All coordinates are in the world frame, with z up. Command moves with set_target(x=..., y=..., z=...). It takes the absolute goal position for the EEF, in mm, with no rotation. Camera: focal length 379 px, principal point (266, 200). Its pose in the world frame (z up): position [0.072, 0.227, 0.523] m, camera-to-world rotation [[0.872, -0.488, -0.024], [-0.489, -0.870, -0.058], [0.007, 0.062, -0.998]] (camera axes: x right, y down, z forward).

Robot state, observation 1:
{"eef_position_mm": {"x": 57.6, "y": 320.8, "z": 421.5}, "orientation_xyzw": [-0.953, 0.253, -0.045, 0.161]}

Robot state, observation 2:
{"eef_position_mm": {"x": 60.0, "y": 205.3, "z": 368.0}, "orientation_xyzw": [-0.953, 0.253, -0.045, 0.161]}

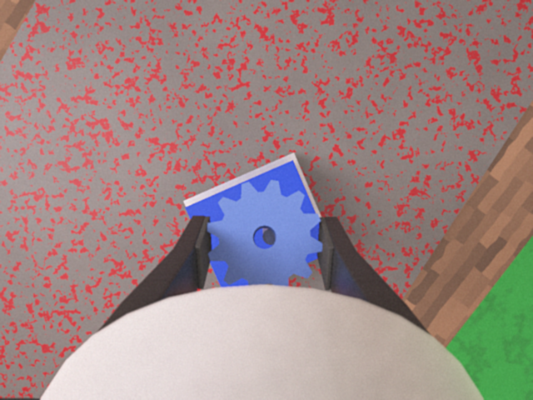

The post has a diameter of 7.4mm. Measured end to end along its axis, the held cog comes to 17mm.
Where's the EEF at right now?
{"x": 60.0, "y": 205.3, "z": 368.0}
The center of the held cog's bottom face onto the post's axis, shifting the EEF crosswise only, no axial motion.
set_target(x=62.1, y=203.5, z=368.0)
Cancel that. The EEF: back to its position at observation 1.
set_target(x=57.6, y=320.8, z=421.5)
